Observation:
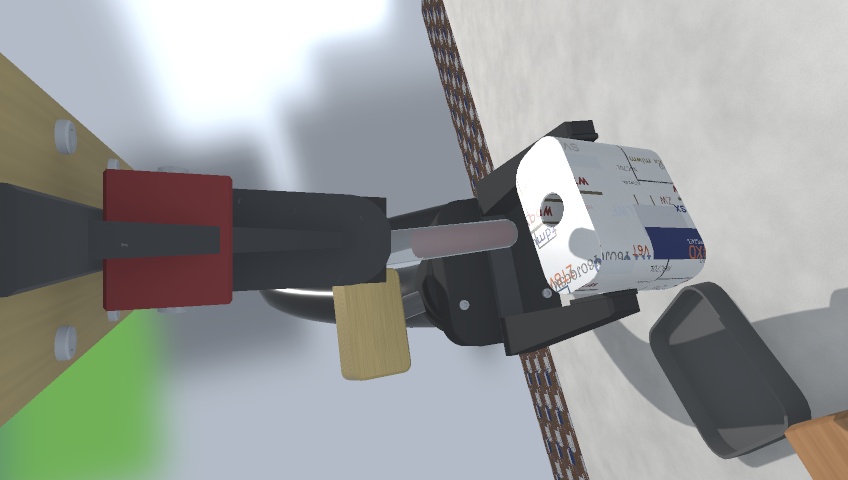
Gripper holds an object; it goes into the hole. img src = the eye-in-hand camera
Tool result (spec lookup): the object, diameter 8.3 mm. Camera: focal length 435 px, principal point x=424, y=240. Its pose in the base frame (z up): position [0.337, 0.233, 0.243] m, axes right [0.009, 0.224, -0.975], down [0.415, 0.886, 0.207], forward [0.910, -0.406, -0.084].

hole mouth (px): x=551, y=209
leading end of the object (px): x=508, y=232
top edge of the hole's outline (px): x=552, y=193
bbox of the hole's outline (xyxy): [540, 193, 562, 226]
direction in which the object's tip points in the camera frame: [0.83, -0.10, 0.56]
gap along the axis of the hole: 13 mm
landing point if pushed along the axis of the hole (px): x=543, y=233
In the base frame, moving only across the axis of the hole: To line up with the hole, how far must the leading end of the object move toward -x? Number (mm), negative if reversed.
6
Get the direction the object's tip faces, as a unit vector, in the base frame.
[0.47, -0.13, -0.87]
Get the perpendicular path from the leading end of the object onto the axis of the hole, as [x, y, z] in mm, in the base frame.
[-5.9, -4.6, -2.7]
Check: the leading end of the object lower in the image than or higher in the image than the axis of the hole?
lower
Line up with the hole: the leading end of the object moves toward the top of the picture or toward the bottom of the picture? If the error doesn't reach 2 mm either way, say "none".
up
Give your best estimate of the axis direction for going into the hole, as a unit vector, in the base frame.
[0.38, 0.05, -0.92]
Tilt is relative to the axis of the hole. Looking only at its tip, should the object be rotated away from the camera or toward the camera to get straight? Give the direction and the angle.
Toward the camera, 10°
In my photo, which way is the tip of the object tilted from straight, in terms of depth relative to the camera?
Away from the camera
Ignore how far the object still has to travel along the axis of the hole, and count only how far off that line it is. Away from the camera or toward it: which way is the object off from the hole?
away
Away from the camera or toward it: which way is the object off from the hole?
away
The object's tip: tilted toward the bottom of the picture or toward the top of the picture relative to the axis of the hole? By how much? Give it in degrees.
up, 6°
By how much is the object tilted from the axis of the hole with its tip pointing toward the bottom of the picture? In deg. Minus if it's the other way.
-6
